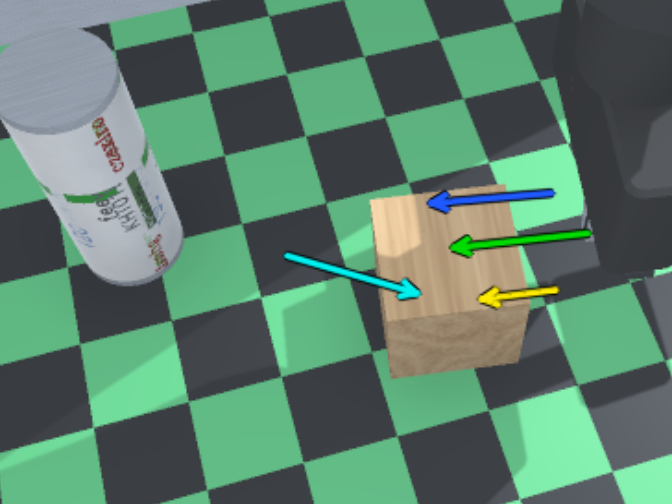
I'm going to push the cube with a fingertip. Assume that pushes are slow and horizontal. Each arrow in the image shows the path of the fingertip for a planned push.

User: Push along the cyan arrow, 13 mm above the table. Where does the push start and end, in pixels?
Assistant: From [287, 255] to [416, 293]

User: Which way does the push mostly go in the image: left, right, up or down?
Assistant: right

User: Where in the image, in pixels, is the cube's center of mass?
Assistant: [446, 283]

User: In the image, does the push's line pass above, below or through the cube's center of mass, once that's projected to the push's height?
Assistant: Through it

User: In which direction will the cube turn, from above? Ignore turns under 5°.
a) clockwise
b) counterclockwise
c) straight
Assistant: c
